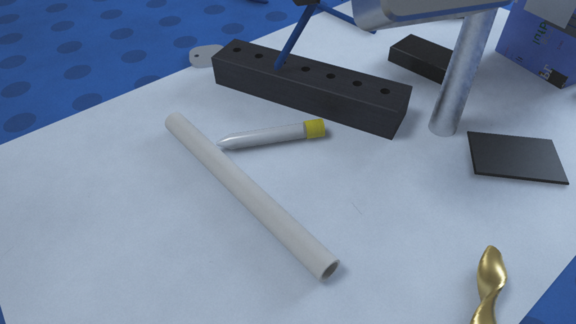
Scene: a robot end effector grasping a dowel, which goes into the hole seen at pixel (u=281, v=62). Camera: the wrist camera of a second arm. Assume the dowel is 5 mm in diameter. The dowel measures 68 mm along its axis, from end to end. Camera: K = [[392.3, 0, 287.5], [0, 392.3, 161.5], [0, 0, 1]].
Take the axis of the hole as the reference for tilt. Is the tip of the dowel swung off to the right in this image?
No.

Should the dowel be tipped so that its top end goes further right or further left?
left

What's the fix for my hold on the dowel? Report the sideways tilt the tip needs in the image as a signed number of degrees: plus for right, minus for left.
31.5°

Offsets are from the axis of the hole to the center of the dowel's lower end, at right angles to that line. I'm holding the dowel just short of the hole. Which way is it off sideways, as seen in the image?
Left.

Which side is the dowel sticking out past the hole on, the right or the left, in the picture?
left

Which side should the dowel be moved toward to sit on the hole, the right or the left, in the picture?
right

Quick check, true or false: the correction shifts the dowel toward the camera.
False

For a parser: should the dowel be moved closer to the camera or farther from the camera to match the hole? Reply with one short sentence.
It should be moved farther from the camera.

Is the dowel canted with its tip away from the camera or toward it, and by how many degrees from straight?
Tip toward the camera, 9.5°

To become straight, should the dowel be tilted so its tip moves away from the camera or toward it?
It should be tilted so its tip moves away from the camera.

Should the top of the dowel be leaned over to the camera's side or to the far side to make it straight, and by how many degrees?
To the camera's side, 9.5 degrees.
